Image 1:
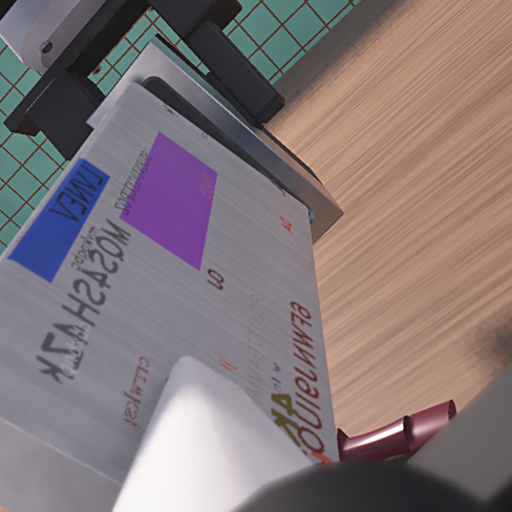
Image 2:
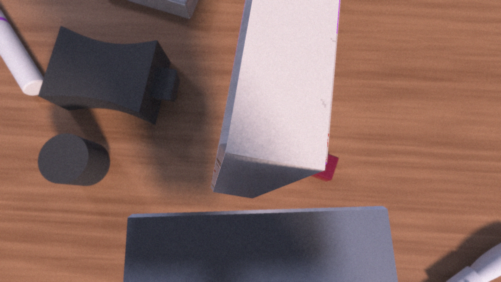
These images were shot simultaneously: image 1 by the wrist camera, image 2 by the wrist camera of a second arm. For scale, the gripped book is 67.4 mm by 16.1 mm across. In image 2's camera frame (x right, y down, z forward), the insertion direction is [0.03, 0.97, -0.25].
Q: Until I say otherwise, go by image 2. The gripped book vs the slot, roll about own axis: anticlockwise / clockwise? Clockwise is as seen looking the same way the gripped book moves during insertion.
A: anticlockwise

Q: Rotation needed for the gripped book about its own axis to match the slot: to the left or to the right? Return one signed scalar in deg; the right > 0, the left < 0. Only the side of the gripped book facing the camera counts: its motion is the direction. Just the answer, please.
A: -5

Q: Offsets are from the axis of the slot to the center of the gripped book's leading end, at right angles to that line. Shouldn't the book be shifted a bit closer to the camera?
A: No

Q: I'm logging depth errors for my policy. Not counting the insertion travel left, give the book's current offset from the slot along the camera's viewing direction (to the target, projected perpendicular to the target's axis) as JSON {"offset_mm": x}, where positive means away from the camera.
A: {"offset_mm": -4}

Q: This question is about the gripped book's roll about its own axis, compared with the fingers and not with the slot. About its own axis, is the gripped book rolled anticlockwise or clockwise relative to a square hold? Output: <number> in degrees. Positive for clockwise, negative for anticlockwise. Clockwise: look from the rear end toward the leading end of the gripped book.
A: 0

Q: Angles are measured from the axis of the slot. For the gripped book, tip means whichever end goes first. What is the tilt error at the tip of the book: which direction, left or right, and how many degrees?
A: Left, 10°

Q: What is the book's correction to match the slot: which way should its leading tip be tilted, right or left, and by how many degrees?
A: Right, 10 degrees

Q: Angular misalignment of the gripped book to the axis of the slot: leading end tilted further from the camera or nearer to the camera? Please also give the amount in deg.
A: nearer, 1°
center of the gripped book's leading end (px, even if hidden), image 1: (209, 165)
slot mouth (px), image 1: (219, 169)
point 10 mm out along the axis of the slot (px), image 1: (220, 177)
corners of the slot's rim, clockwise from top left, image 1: (152, 76), (314, 215), (278, 252), (118, 119)
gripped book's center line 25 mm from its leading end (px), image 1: (202, 199)
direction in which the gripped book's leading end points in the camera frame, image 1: [0.09, -0.51, 0.86]
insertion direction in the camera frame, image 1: [-0.02, -0.38, 0.92]
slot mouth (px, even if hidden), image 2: (244, 214)
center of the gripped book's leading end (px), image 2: (244, 185)
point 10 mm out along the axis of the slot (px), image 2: (243, 175)
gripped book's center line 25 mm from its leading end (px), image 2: (259, 93)
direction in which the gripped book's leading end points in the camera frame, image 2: [-0.15, 0.95, -0.27]
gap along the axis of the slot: 7 mm
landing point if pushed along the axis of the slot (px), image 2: (245, 214)
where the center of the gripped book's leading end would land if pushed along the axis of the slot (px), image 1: (209, 160)

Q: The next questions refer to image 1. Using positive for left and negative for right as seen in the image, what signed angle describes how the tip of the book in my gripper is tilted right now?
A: -6°

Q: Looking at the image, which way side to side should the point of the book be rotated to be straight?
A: Left
